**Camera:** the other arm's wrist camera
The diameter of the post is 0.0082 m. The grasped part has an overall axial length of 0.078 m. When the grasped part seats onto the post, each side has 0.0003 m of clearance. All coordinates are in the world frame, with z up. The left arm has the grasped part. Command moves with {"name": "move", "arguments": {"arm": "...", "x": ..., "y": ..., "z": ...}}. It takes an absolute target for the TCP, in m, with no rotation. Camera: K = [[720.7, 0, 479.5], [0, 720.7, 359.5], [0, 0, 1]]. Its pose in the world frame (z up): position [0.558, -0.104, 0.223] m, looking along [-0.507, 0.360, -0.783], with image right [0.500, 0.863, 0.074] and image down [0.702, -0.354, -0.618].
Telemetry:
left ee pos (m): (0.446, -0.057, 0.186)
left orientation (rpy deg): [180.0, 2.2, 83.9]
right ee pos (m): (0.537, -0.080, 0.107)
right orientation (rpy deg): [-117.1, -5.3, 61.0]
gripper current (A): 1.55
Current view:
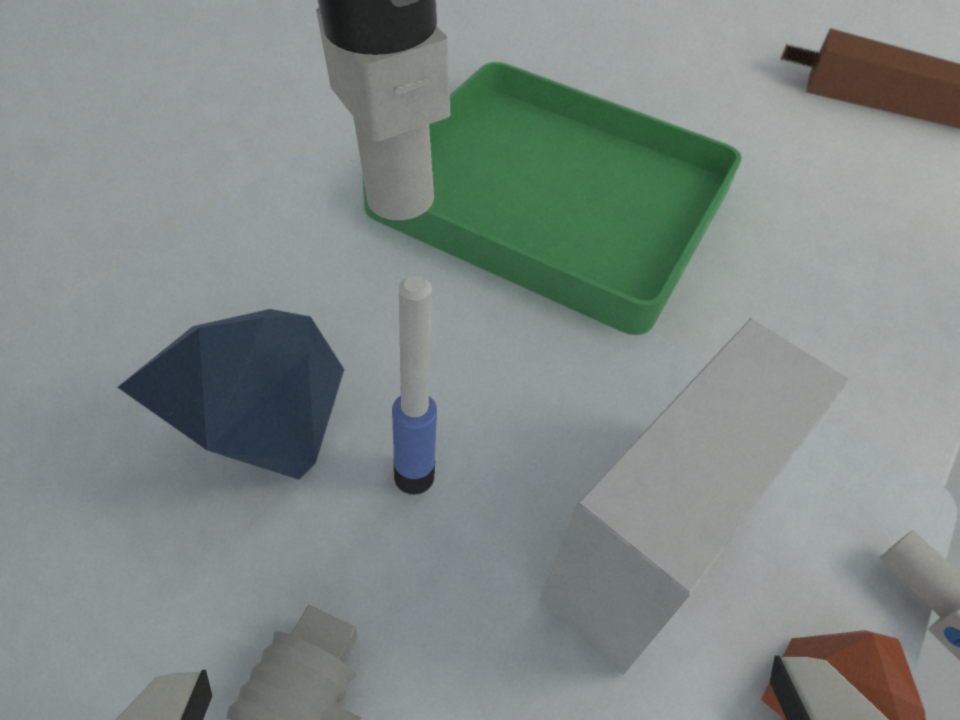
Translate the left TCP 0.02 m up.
{"name": "move", "arguments": {"arm": "left", "x": 0.446, "y": -0.057, "z": 0.206}}
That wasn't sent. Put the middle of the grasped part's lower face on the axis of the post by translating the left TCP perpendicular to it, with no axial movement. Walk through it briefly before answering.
Now at (0.446, -0.057, 0.186)
Move by (0.000, 0.003, 0.000)
x: 0.446 + 0.000 = 0.446
y: -0.057 + 0.003 = -0.054
z: 0.186 + 0.000 = 0.186
Final answer: {"name": "move", "arguments": {"arm": "left", "x": 0.446, "y": -0.054, "z": 0.186}}
